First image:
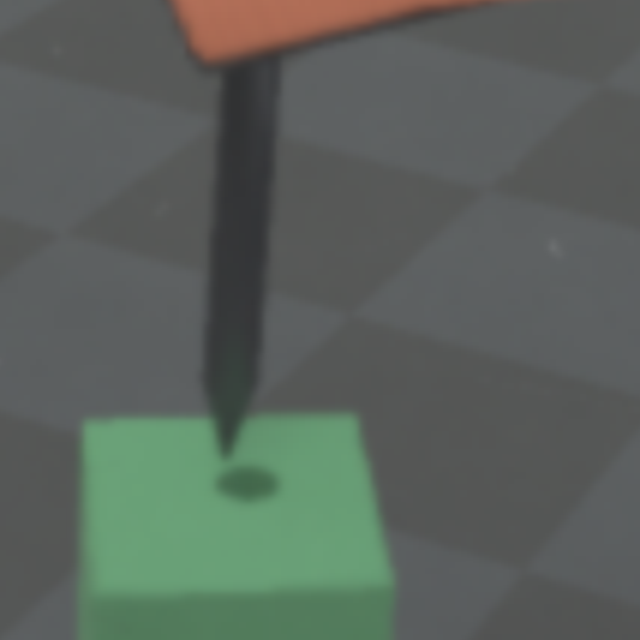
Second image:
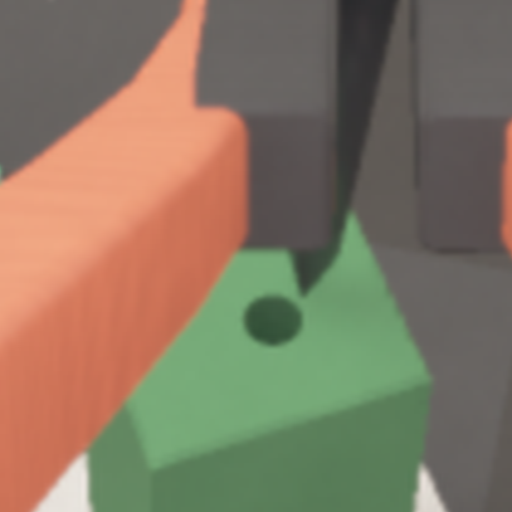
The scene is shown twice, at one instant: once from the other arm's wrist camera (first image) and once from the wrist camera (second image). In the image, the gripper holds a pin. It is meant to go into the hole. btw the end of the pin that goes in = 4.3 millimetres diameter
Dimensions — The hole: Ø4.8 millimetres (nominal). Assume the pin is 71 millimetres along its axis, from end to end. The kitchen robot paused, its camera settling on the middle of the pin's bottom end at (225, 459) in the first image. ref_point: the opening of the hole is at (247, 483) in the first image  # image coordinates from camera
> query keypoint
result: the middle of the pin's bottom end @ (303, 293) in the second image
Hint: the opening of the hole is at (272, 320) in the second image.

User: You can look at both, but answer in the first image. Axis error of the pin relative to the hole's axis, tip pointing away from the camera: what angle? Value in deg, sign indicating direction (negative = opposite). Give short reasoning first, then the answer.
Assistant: Tip at (225, 459)
20 mm back along its center line: (241, 210)
If it were straight, that would be at (235, 220)
The difference has a component of 11.7 px farther from the camera
At about 6.24 px/mm, that's 11.7 / 6.24 = 1.9 mm
Its top leans asin(1.9 / 20) = 5° that way, so its tip points closer to the camera
Answer: -5

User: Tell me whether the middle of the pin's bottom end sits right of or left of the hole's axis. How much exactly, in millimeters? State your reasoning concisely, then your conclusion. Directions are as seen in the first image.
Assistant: Tip at (225, 459), hole at (247, 483)
Gap along the axis ≈ 0.2 mm
Pushed straight in, it lands at (225, 461)
Its miss has a component of 23.6 px left
Scale that way ≈ 13.54 px/mm
Offset = 23.6 / 13.54 = 1.7 mm
Answer: 1.7 mm left

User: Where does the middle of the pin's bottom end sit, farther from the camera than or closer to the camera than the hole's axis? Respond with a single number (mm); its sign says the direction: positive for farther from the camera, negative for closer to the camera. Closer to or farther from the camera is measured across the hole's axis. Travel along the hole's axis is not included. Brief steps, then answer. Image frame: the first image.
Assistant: The first image: tip at (225, 459), hole at (247, 483)
The second image: tip at (303, 293), hole at (272, 320)
Let g be the gap along the axis, d the offset away from the first image's camera, and s the offset to the right in the first image
s ≈ -1.7 mm
In the first image it looks 1.7 mm out along the axis: 0.85 g + 0.53 d = 1.7
In the second image it looks 2.4 mm across the axis (right is positive): 0.96 d + 0.27 s = 2.4
Solving: g = 0.1 mm, d = 3.0 mm
Answer: 3.0
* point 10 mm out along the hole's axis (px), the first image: (253, 365)
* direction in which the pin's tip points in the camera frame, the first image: [-0.10, 0.95, 0.31]
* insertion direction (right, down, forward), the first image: [-0.09, 0.91, 0.40]
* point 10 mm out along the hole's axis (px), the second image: (275, 246)
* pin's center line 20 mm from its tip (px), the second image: (337, 140)
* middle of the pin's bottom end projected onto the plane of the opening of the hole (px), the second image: (303, 294)
